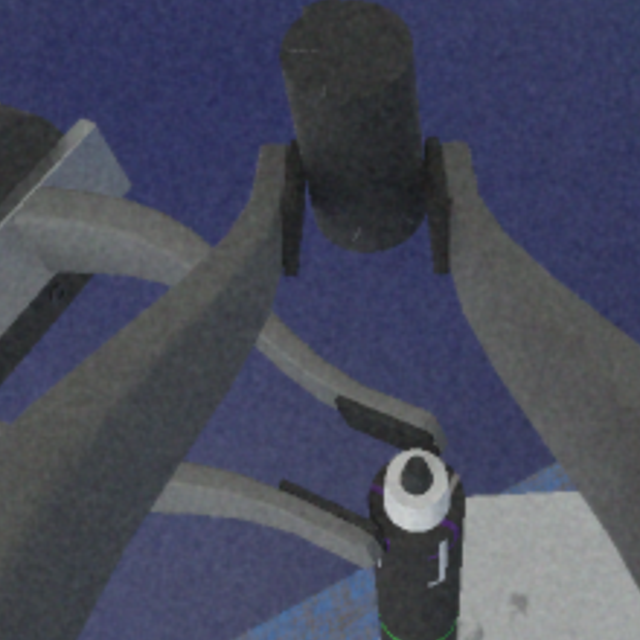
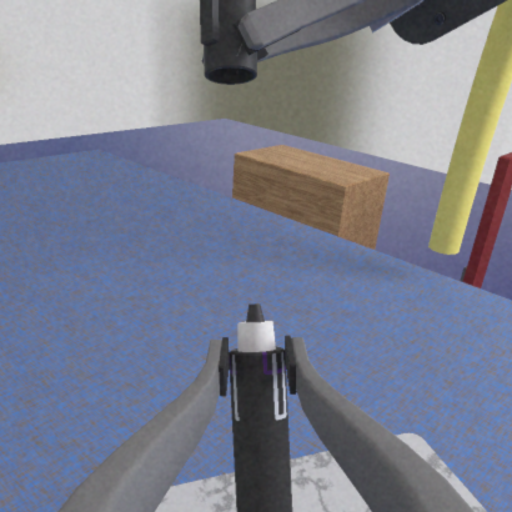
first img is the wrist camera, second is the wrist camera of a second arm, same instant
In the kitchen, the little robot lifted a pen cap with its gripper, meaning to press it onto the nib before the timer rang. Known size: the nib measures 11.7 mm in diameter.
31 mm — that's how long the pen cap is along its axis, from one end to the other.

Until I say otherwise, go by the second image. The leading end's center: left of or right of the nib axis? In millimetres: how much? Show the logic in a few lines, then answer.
Leading end at (230, 76), nib at (254, 303)
Gap along the axis ≈ 65.4 mm
Pushed straight on, it lands at (242, 305)
Its miss has a component of 12.4 px left
Scale that way ≈ 3.38 px/mm
Offset = 12.4 / 3.38 = 3.7 mm
=> 3.7 mm left
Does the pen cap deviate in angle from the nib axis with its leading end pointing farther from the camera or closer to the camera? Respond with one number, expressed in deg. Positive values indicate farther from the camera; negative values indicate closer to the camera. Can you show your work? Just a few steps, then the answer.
If it were straight, the pen cap would be seen about 111° from end-on
It's seen about 109° from end-on
Its tail end leans 111 - 109 = 2° closer to the camera, so its leading end points farther from the camera
=> 2
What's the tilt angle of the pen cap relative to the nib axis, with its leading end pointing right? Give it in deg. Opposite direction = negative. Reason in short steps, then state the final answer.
Leading end at (230, 76)
10 mm back along its center line: (230, 39)
If it were straight, that would be at (229, 40)
The difference has a component of 1.0 px right
At about 3.53 px/mm, that's 1.0 / 3.53 = 0.3 mm
Its tail end leans asin(0.3 / 10) = 2° that way, so its leading end points left
=> -2
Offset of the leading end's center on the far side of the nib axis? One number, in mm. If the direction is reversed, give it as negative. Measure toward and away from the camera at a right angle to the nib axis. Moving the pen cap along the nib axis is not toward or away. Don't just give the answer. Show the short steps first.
The second image: leading end at (230, 76), nib at (254, 303)
The first image: leading end at (370, 205), nib at (416, 465)
Let g be the gap along the axis, d the offset away from the second image's camera, and s the offset to the right in the second image
s ≈ -3.7 mm
In the second image it looks 65.1 mm out along the axis: 1.0 g + 0.03 d = 65.1
In the first image it looks -5.5 mm across the axis (right is positive): 0.86 d - 0.51 s = -5.5
Solving: g = 65.4 mm, d = -8.6 mm
=> -8.6
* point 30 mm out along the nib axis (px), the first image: (415, 381)
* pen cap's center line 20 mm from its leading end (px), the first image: (355, 110)
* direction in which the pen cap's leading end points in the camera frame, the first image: [0.08, 0.66, 0.75]
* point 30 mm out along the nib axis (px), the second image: (249, 204)
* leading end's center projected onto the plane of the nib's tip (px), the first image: (383, 423)
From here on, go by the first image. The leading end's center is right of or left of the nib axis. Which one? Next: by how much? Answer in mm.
5.3 mm left
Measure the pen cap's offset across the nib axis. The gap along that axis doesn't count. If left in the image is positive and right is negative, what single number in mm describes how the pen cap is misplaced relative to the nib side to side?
+5.3 mm
